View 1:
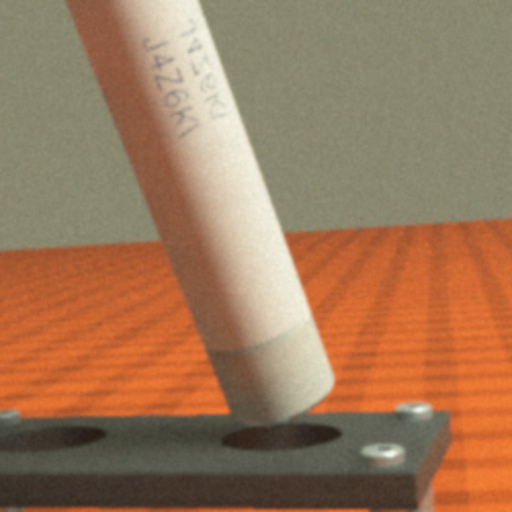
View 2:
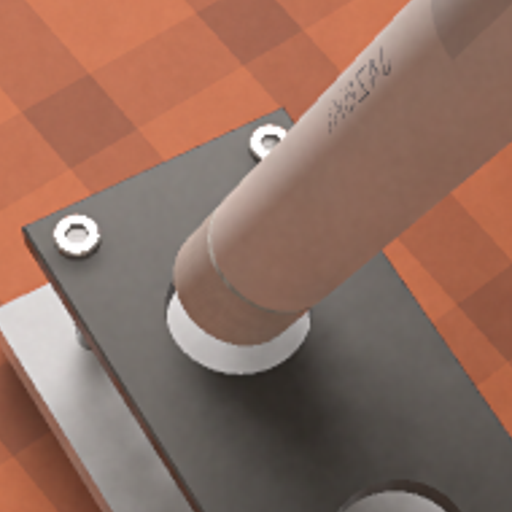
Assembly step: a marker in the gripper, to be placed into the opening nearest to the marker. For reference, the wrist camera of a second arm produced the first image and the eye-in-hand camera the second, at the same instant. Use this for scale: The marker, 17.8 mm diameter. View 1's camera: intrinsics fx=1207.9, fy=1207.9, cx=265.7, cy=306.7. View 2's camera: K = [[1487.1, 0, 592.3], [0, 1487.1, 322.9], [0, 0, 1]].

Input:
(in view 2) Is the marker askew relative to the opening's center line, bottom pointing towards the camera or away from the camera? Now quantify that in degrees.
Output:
0°
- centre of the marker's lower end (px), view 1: (283, 400)
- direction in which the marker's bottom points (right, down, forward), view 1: [0.33, 0.88, 0.34]
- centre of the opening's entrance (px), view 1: (281, 436)
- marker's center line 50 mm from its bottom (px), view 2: (409, 122)
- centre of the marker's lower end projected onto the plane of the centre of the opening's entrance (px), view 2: (233, 304)
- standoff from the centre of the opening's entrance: 6 mm
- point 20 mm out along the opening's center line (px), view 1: (272, 314)
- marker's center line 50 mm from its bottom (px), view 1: (174, 111)
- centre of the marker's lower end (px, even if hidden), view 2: (234, 287)
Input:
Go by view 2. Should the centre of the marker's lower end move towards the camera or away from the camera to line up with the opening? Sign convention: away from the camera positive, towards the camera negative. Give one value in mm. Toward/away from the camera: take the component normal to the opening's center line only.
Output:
0
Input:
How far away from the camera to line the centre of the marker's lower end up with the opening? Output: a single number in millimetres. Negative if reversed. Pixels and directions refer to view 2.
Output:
0
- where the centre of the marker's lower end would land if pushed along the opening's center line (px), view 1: (286, 435)
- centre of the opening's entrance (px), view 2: (239, 307)
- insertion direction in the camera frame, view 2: [-0.24, 0.39, 0.89]
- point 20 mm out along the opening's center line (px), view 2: (243, 244)
